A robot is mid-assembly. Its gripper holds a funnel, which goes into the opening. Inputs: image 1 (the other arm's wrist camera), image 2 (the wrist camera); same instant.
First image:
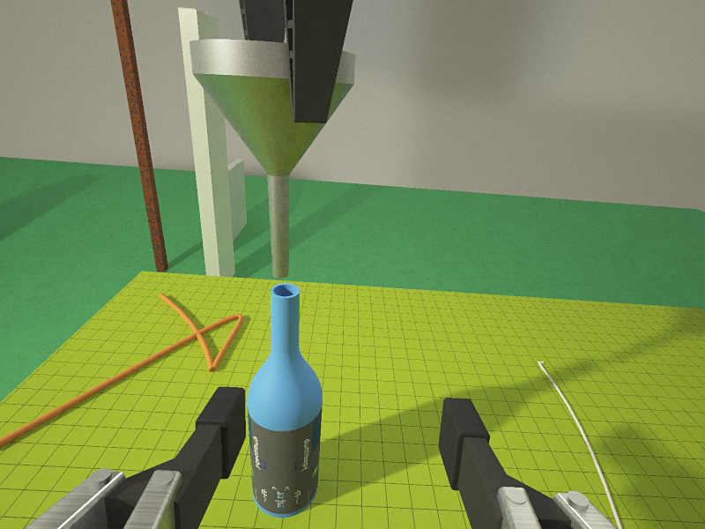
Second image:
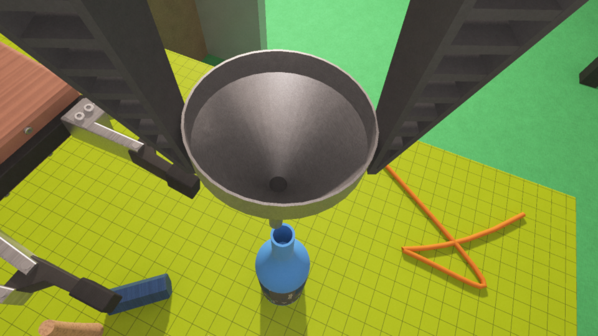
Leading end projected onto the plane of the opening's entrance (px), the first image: (280, 295)
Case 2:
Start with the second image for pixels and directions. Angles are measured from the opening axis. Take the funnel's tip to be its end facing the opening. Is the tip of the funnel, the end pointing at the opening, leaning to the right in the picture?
No
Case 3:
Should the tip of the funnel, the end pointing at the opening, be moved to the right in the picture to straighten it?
Yes
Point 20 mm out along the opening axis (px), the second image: (282, 223)
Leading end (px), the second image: (275, 222)
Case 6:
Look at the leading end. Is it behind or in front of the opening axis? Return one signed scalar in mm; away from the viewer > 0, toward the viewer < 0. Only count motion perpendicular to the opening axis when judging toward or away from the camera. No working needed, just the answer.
3
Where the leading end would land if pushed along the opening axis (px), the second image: (276, 229)
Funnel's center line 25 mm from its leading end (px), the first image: (279, 225)
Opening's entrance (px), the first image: (285, 290)
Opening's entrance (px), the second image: (282, 234)
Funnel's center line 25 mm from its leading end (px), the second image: (276, 205)
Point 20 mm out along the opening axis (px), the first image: (285, 254)
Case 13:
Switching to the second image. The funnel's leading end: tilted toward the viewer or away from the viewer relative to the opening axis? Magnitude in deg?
0°
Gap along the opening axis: 12 mm
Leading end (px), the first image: (280, 274)
